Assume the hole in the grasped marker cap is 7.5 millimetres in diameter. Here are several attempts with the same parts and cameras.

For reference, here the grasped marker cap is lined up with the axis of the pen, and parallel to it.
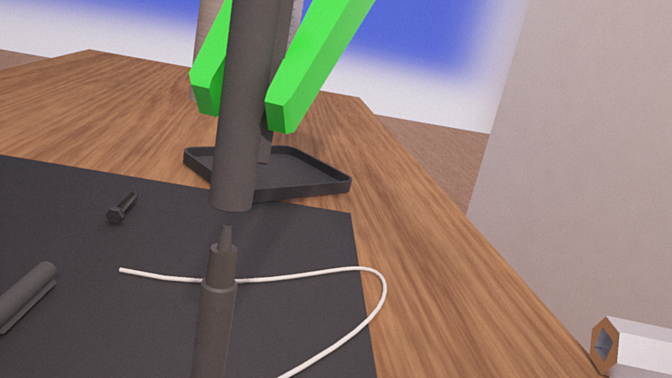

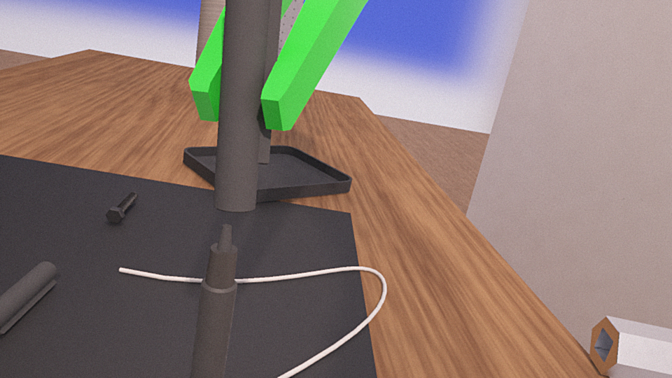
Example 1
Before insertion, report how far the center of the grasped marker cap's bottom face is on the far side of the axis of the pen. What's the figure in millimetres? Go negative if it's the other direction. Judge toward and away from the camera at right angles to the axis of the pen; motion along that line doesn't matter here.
3.2

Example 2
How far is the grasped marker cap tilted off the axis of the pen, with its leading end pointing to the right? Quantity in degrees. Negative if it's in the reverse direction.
4

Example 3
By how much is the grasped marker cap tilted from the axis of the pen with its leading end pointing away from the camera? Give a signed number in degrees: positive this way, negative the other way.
-7

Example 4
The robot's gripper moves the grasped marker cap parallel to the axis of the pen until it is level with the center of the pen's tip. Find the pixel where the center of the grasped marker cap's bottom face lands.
(232, 220)

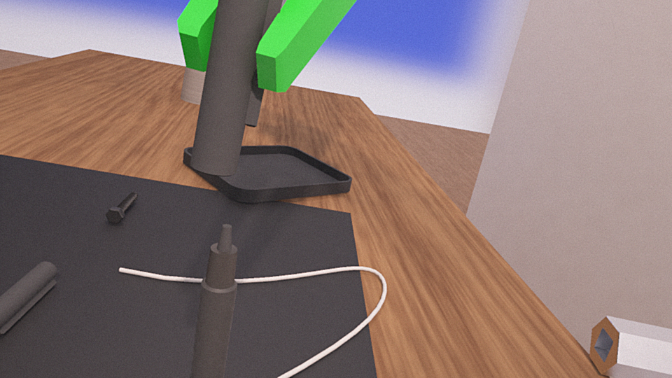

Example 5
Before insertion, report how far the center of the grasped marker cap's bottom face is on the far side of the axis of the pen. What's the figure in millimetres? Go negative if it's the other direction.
-3.5

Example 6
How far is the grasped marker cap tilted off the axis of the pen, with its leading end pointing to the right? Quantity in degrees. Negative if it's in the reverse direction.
-3

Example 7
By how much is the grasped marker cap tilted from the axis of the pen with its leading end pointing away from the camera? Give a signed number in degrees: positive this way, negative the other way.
-2

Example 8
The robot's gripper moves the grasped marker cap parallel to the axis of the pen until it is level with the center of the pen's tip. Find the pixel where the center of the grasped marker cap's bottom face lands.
(205, 230)

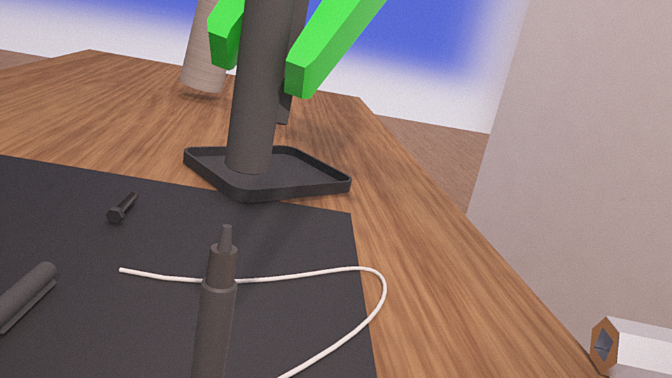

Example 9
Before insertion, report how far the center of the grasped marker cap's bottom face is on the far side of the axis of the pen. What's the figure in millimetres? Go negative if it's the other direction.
-1.6

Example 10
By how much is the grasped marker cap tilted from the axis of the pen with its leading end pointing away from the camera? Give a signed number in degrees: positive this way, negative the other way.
5

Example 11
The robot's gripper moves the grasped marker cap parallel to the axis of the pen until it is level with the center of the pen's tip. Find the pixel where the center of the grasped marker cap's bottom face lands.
(237, 230)

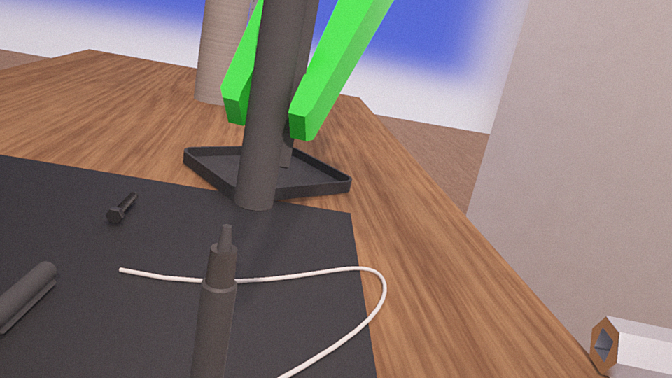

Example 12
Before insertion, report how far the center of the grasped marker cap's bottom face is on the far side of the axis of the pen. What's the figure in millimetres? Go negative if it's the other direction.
10.9

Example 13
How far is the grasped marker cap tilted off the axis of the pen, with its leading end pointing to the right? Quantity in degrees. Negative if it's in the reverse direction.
-1

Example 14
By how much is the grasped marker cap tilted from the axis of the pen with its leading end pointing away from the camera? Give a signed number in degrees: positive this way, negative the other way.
1

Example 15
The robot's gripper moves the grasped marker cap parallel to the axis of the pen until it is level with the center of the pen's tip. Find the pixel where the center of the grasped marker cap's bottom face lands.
(252, 210)

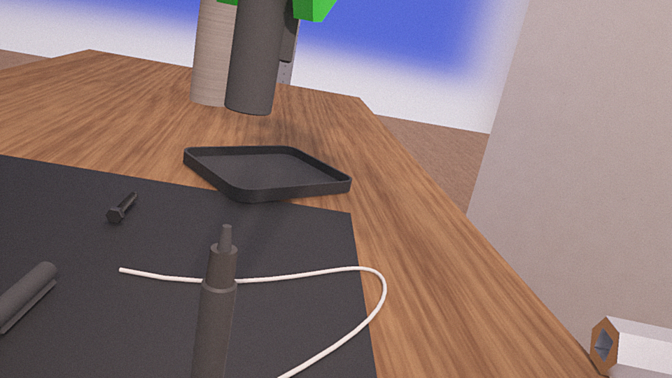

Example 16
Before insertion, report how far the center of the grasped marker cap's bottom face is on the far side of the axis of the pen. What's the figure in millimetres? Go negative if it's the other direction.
-3.9

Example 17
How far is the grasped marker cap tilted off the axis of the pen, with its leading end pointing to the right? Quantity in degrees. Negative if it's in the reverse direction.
-1

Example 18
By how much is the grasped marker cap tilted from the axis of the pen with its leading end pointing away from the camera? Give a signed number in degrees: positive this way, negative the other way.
0

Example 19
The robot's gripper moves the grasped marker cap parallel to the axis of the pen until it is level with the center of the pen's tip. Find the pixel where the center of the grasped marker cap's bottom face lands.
(230, 233)

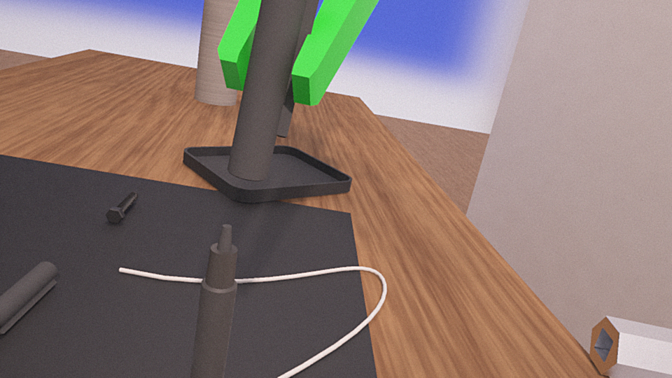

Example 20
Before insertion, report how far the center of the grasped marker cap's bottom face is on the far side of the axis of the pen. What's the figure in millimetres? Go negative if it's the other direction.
8.3

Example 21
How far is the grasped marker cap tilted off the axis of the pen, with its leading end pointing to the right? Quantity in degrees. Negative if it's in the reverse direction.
-4

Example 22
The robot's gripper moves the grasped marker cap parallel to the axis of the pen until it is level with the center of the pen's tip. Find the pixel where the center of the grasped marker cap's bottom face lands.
(241, 213)
